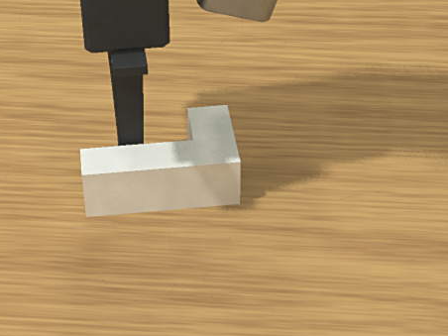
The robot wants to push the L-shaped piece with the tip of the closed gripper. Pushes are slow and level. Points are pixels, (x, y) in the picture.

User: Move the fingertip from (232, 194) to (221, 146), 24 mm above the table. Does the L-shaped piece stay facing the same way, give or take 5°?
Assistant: No

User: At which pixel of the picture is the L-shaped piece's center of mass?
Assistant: (174, 167)

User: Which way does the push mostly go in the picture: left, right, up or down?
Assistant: up
